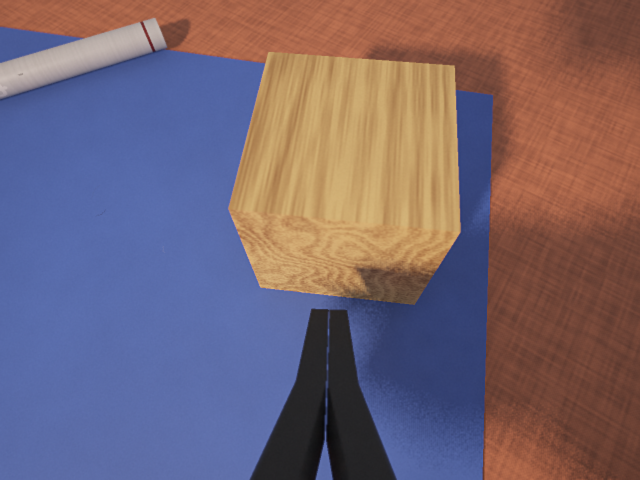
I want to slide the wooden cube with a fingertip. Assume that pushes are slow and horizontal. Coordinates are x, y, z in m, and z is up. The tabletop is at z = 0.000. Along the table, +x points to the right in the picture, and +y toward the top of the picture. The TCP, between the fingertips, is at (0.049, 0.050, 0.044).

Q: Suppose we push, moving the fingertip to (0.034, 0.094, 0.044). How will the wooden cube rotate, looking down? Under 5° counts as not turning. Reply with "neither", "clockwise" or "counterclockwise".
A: clockwise

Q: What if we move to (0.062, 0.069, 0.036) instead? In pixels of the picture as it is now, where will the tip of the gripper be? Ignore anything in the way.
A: (367, 286)

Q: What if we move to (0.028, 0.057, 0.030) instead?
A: (263, 325)

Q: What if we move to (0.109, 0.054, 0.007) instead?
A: (487, 350)

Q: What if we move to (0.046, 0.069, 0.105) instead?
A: (313, 153)

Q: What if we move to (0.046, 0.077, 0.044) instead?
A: (317, 253)

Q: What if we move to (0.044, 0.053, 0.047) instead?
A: (310, 322)

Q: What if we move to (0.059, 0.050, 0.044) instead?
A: (363, 336)

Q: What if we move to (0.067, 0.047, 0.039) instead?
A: (387, 352)
